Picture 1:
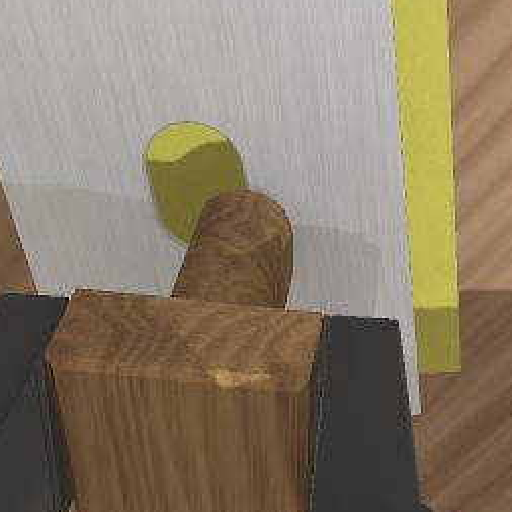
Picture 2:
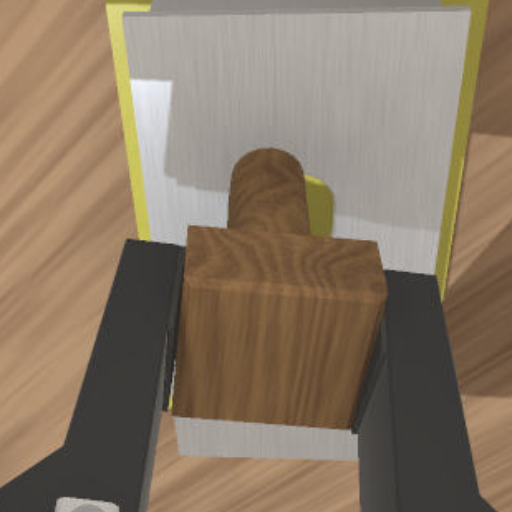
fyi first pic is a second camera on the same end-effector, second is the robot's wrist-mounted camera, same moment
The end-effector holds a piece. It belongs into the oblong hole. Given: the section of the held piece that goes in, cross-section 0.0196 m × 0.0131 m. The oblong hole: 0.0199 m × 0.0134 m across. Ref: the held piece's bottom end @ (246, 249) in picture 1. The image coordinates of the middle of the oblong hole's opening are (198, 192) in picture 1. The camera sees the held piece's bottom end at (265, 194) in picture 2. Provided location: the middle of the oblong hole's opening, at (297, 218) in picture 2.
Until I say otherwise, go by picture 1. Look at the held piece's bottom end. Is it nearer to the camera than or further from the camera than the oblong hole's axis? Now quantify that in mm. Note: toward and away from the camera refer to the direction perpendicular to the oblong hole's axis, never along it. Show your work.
Picture 1: leading end at (246, 249), oblong hole at (198, 192)
Picture 2: leading end at (265, 194), oblong hole at (297, 218)
Let g be the gap along the axis, d the offset away from picture 1's camera, and s the offset to the right in picture 1
s ≈ 8.5 mm
In picture 1 it looks 5.3 mm out along the axis: 0.49 g + 0.87 d - 0.05 s = 5.3
In picture 2 it looks -4.4 mm out along the axis: 0.63 g - 0.71 d - 0.31 s = -4.4
Solving: g = 2.8 mm, d = 5.0 mm
Answer: further, 5.0 mm

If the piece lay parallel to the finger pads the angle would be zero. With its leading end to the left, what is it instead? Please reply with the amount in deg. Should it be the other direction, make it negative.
-3

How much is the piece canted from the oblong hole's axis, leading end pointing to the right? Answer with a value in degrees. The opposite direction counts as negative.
2

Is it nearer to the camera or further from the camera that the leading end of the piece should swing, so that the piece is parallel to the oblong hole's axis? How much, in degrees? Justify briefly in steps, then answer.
Leading end at (246, 249)
30 mm back along its center line: (205, 390)
If it were straight, that would be at (216, 379)
The difference has a component of 13.8 px further from the camera
At about 6.47 px/mm, that's 13.8 / 6.47 = 2.1 mm
Its back end leans asin(2.1 / 30) = 4° that way, so its leading end points nearer to the camera
Answer: further, 4°

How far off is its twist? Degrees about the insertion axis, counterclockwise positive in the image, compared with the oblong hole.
-8

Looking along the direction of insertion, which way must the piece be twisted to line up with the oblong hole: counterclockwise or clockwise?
counterclockwise

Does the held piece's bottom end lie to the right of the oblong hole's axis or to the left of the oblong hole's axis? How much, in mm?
right, 8.5 mm

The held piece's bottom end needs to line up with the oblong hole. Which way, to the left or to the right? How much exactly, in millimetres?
left, 8.5 mm
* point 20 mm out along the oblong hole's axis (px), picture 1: (173, 268)
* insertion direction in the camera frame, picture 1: [0.00, -0.63, 0.77]
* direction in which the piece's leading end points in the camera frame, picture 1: [0.05, -0.68, 0.73]
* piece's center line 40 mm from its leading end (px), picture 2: (272, 349)
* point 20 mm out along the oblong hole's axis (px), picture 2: (297, 291)
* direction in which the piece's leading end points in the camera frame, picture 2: [0.02, -0.58, 0.81]
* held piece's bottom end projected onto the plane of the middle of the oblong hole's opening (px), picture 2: (265, 184)
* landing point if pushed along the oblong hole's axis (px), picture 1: (249, 239)

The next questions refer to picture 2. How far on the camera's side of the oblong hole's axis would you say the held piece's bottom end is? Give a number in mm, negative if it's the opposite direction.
7.8
